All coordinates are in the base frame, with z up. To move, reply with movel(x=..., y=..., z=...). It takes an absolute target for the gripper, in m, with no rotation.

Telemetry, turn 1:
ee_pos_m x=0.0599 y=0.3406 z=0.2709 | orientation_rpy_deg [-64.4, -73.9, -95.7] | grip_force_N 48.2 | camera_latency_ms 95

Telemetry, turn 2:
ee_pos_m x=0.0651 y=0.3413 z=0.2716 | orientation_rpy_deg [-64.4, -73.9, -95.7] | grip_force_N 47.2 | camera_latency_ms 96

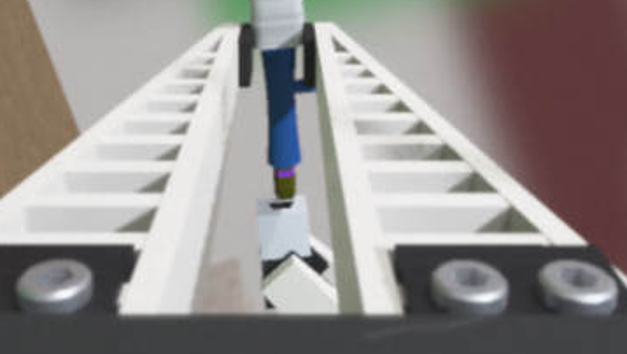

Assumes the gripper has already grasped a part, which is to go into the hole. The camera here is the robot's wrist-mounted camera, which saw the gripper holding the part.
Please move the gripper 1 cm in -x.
movel(x=0.0551, y=0.3413, z=0.2716)
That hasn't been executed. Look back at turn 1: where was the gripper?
x=0.0599 y=0.3406 z=0.2709
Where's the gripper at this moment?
x=0.0651 y=0.3413 z=0.2716
